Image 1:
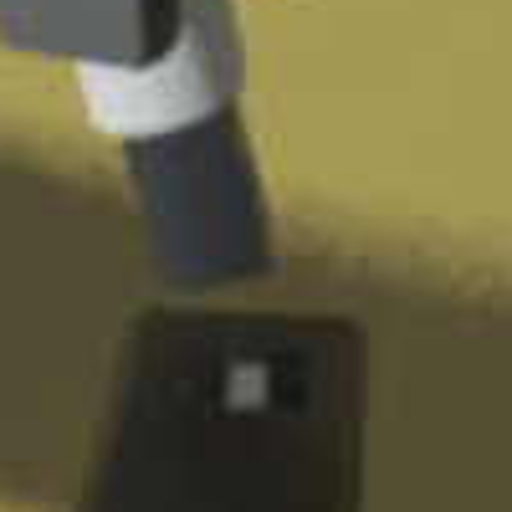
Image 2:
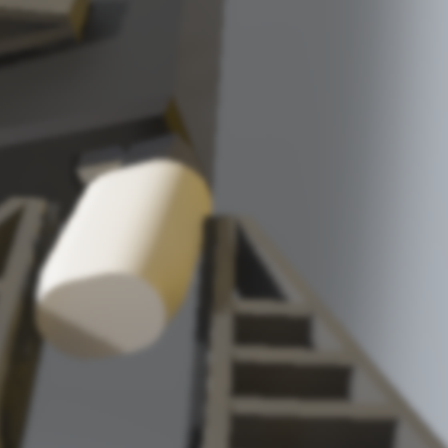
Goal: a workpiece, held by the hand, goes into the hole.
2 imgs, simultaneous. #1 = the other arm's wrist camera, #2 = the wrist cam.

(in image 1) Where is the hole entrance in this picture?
(247, 376)
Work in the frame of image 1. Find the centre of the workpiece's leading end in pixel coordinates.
(219, 263)
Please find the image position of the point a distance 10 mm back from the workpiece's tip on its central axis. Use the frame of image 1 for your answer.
(180, 124)
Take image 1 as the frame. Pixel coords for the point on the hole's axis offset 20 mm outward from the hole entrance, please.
(253, 77)
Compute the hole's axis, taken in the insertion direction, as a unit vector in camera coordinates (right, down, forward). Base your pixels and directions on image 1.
[-0.03, 0.99, 0.17]
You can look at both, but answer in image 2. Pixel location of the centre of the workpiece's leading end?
(164, 166)
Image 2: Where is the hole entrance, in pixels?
(105, 175)
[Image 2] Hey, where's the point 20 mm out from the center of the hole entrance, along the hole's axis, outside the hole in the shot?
(86, 281)
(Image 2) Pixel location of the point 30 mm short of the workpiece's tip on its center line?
(117, 276)
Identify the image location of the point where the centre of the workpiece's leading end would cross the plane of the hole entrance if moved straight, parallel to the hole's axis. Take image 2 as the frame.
(166, 146)
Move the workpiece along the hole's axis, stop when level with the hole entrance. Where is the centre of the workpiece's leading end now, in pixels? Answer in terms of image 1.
(218, 317)
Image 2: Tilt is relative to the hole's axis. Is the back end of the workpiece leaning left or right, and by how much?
Left, 6.7°
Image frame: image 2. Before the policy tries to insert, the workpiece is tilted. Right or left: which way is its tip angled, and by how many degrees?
Right, 6.7 degrees
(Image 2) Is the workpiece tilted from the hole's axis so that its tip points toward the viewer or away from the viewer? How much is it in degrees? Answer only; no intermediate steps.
Away, 13.9°
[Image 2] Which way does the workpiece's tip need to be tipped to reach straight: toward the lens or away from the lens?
Toward the lens, by 13.9°.
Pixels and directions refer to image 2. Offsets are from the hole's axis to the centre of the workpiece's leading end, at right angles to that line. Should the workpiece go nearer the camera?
No
